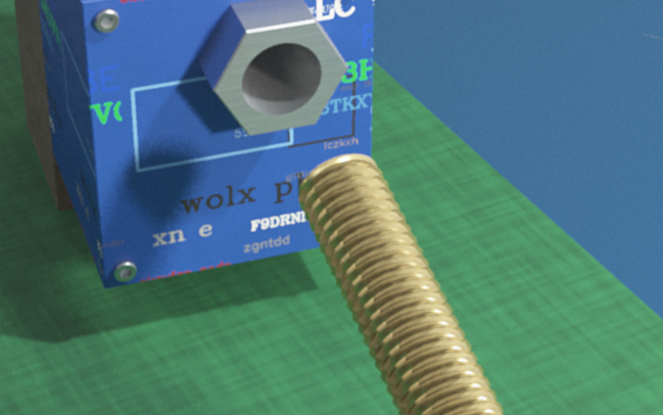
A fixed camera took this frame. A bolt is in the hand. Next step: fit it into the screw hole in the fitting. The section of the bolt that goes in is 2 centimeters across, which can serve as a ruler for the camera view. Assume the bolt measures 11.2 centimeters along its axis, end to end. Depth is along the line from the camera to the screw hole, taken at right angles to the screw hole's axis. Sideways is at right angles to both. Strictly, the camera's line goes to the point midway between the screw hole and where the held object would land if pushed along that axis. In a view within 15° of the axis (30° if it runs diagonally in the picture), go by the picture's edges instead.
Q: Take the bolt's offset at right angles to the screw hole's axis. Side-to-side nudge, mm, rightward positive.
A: 1 mm
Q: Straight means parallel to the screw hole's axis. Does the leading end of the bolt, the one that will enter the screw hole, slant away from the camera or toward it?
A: toward
